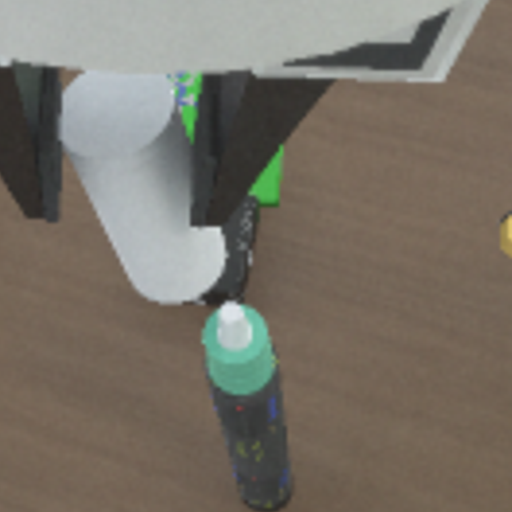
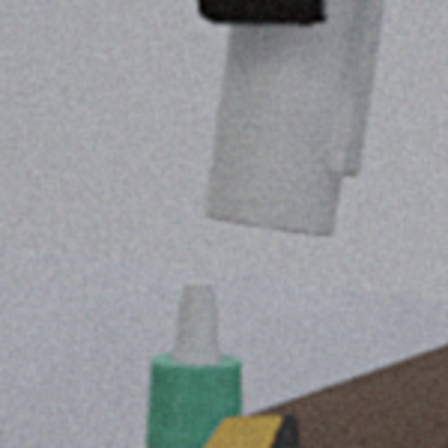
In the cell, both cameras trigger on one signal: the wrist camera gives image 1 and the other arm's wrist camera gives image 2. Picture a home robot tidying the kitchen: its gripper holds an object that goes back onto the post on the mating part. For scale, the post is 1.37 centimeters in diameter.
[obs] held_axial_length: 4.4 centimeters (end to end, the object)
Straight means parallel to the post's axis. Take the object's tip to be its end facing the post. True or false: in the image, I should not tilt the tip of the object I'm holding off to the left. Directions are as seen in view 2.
True
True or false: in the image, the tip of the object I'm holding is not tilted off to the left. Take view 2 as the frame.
False
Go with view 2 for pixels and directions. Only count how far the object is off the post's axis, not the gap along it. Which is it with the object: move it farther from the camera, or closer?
Move it closer to the camera, 8 mm.
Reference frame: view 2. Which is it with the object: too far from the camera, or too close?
Too far from the camera, 8 mm.
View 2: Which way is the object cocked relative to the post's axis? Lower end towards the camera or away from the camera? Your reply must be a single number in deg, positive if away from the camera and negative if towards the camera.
-4
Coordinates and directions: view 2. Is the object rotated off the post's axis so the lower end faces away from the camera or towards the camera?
Towards
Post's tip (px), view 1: (230, 312)
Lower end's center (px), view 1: (176, 259)
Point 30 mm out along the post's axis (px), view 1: (216, 239)
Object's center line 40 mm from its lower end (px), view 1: (121, 125)
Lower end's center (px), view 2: (268, 226)
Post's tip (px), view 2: (198, 282)
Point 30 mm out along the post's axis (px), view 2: (204, 60)
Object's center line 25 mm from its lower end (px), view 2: (293, 51)
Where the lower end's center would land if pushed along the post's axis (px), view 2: (266, 276)
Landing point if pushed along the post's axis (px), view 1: (181, 276)
